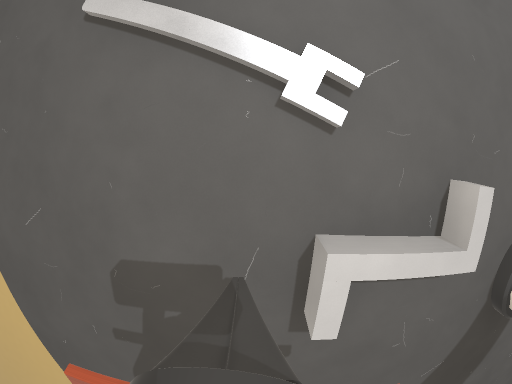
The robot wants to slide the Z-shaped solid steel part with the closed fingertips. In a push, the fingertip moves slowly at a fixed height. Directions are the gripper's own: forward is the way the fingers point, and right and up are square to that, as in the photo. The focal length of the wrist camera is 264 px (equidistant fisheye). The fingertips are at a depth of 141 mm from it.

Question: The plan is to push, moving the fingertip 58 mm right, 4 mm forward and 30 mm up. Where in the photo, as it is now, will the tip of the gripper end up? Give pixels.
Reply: (346, 235)

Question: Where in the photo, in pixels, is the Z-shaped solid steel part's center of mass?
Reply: (404, 255)

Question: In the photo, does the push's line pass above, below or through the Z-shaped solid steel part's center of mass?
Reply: Above it

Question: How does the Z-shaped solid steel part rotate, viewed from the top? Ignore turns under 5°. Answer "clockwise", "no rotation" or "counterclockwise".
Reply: clockwise
